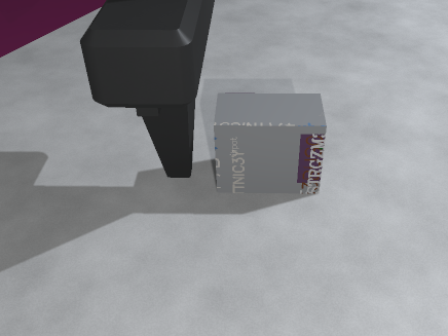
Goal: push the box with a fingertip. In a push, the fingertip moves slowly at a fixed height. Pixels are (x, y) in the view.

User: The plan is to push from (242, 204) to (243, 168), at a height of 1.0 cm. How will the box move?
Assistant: It slides, and turns clockwise by about 30° (seen from above).
